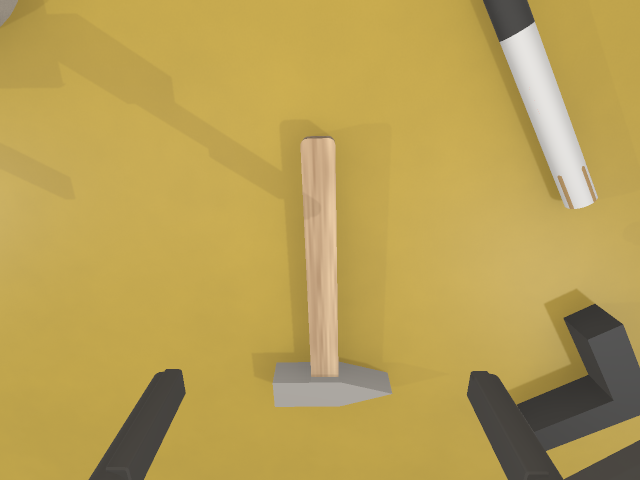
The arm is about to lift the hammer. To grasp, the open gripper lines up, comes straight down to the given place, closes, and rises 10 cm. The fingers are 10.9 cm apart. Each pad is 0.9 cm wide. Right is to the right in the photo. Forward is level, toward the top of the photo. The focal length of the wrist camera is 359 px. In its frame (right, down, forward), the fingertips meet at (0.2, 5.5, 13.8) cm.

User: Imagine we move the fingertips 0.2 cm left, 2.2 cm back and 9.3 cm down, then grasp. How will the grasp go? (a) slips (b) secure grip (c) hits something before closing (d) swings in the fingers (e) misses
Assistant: b

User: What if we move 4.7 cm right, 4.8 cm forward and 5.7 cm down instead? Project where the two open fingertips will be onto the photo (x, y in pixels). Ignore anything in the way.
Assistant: (310, 220) and (536, 220)

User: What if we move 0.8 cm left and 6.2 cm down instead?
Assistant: (211, 299) and (411, 300)
